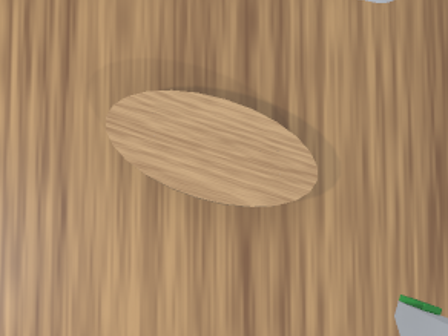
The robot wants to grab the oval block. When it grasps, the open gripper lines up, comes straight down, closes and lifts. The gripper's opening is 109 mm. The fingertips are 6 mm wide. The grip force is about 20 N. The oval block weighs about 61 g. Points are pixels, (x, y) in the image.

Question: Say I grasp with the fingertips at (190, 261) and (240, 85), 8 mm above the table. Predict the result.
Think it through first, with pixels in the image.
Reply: Way in: clear.
The fingers overlap it by 9 mm from their tips.
Width at the pads: 58 mm
Once gripped, the pads press on it head-on.
Weight: about 61 g
Center of mass: (211, 149), 6 mm horizontally from the middle of where it's gripped
The pads can hold that.
Answer: It's held firmly, and lifts cleanly.
